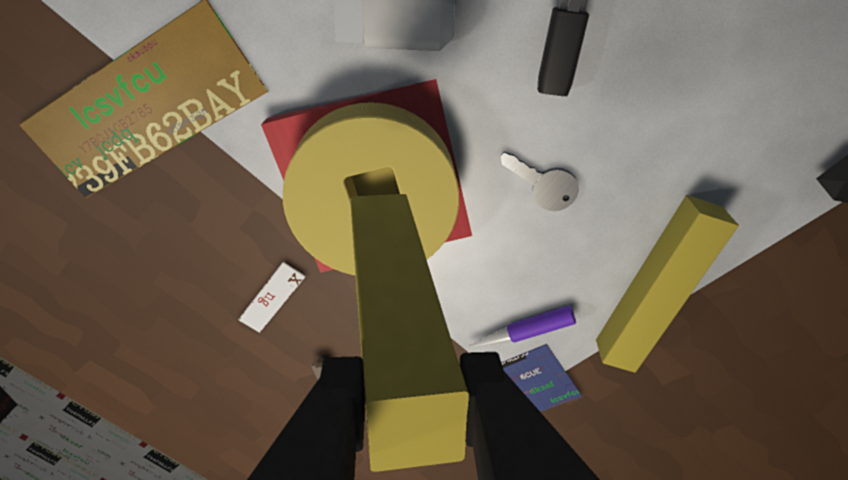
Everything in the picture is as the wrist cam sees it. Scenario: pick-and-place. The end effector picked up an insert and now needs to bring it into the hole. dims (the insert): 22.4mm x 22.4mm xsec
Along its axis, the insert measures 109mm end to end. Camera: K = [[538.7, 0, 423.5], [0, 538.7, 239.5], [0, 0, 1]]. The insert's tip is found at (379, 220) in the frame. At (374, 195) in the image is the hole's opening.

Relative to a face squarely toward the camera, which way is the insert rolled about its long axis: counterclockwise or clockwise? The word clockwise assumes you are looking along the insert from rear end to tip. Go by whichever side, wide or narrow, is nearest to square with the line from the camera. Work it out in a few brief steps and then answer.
Across its tip, its midline runs from (351, 222) to (407, 219)
Square to the camera, that would run from (352, 225) to (406, 215)
So it's rolled about 7° clockwise
Answer: Clockwise
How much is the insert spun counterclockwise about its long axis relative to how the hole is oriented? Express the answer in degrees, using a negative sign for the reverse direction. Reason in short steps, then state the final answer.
Across its tip, its midline runs from (351, 222) to (407, 219)
Matched to the hole, that would run from (352, 228) to (406, 212)
So it's rolled about 14° clockwise
Answer: -14
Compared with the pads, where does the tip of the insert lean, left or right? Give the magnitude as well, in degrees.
Left, 5 deg
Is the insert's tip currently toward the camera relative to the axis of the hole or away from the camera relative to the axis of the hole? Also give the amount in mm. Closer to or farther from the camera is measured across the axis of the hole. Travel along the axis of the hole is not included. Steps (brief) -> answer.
Tip at (379, 220), hole at (374, 195)
Gap along the axis ≈ 57.1 mm
Pushed straight in, it lands at (382, 169)
Its miss has a component of 26.4 px toward the camera
Scale that way ≈ 1.85 px/mm
Offset = 26.4 / 1.85 = 14.3 mm
Answer: Toward, 14.3 mm
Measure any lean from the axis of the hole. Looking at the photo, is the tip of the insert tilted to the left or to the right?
To the left.
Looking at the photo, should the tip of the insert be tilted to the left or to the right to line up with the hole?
To the right.
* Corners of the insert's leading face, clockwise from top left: (350, 196), (407, 193), (407, 243), (353, 246)
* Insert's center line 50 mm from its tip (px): (392, 289)
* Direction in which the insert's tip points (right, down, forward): [-0.15, -0.47, 0.87]
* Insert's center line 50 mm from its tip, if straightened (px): (376, 290)
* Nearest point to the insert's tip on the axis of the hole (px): (370, 250)
